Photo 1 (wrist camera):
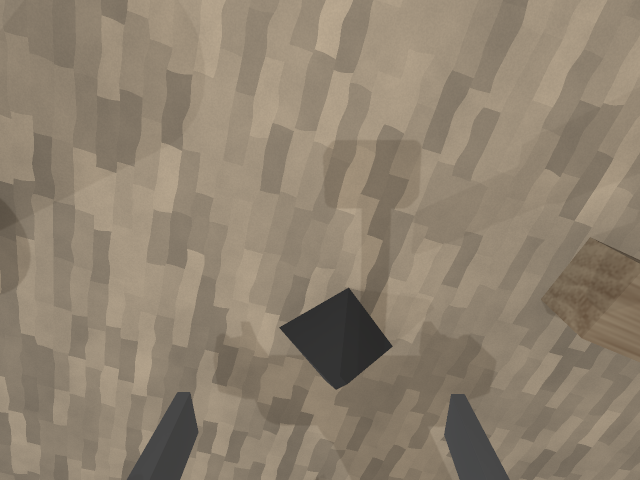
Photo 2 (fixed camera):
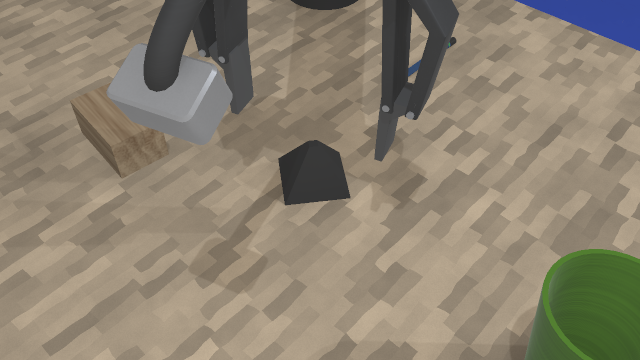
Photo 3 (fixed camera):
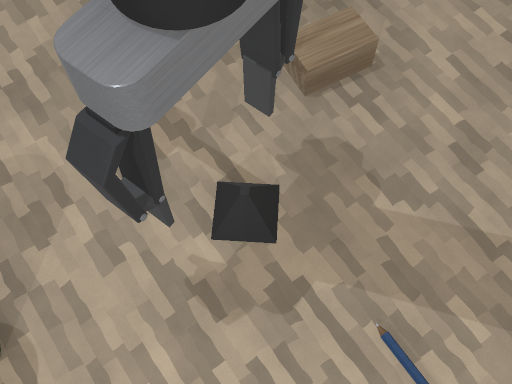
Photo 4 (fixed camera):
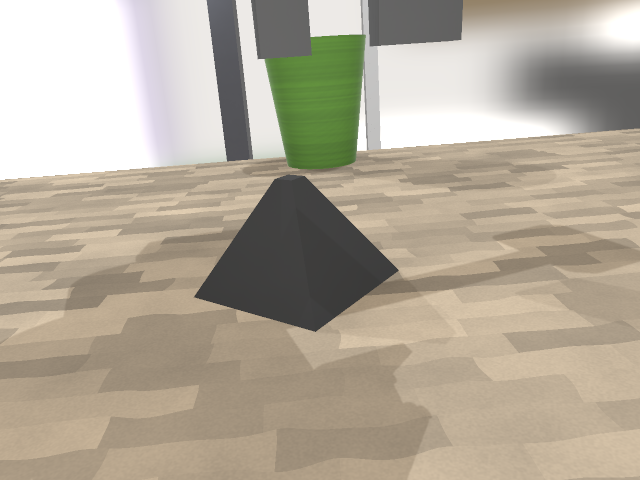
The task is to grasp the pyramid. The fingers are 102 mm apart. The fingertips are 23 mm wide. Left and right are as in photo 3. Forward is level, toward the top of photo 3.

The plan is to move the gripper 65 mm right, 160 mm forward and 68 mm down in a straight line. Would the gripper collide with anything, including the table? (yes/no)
yes
